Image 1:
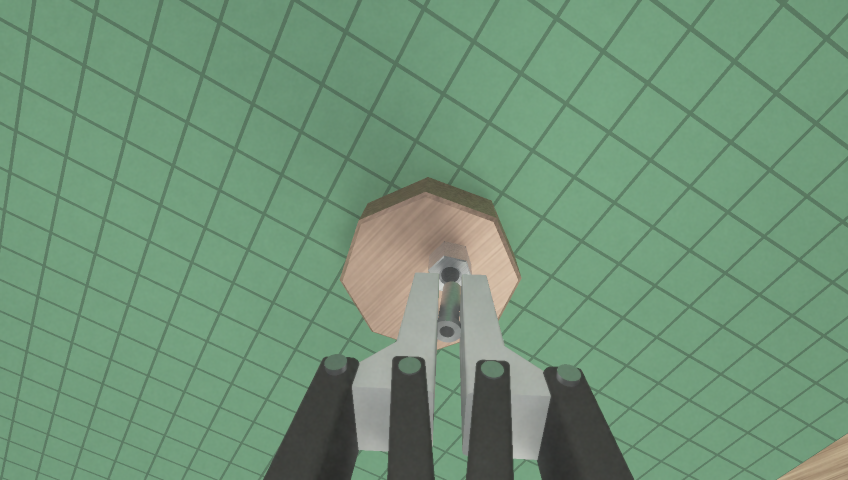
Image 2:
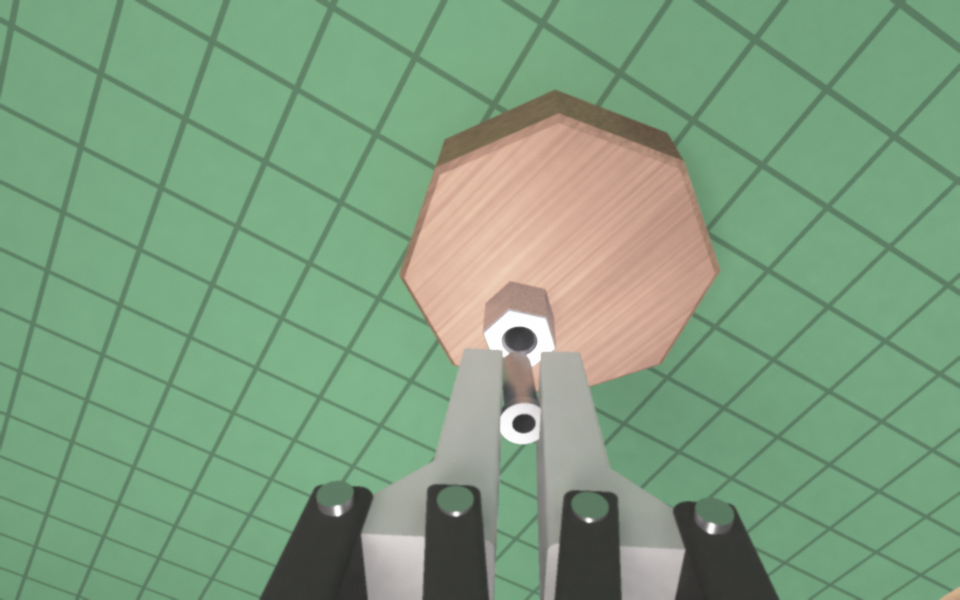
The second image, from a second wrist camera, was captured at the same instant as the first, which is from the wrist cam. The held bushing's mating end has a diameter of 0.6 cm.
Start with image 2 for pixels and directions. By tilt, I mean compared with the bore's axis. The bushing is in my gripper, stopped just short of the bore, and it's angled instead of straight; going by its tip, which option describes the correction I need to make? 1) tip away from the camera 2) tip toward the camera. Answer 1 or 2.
2
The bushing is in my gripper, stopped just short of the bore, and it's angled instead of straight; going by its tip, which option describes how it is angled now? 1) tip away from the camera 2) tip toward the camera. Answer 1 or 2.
1
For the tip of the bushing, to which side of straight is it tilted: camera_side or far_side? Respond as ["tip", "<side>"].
["tip", "far_side"]
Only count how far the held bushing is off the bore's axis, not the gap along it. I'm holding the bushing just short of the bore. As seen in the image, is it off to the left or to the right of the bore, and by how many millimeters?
To the left, 0.6 mm
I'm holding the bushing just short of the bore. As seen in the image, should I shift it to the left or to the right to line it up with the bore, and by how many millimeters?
To the right, 0.6 mm
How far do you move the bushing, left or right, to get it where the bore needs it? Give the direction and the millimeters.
0.6 mm right
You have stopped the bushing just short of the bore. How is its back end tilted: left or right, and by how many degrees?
Right, 4°
